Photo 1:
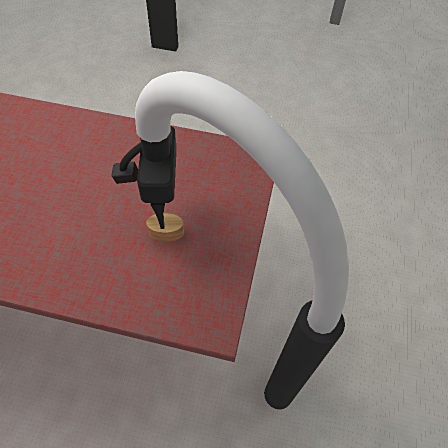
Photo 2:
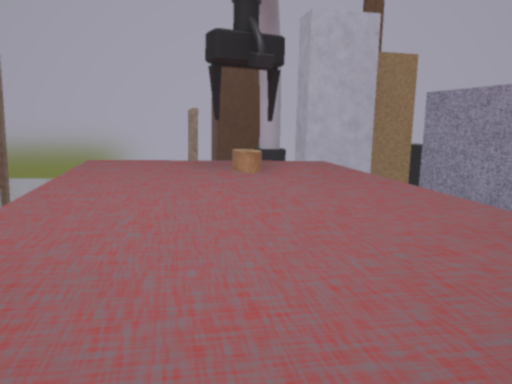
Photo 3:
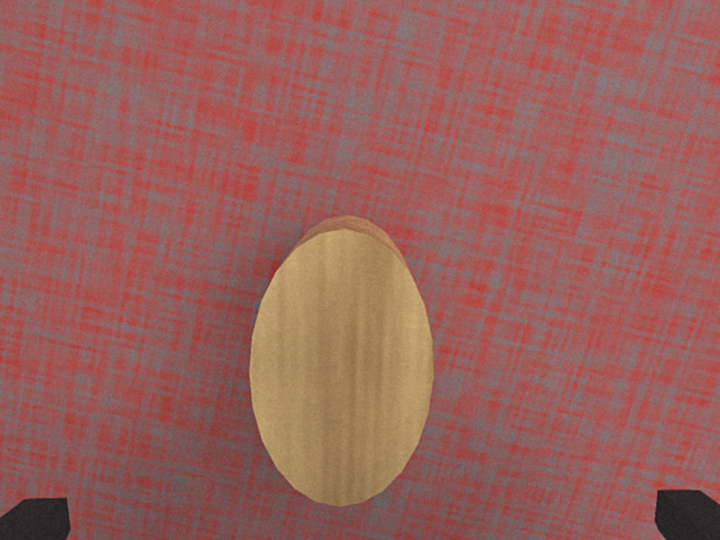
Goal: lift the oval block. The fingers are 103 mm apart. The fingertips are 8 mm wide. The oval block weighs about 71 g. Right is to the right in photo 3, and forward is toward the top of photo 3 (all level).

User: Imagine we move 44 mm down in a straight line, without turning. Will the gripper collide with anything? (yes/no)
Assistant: no
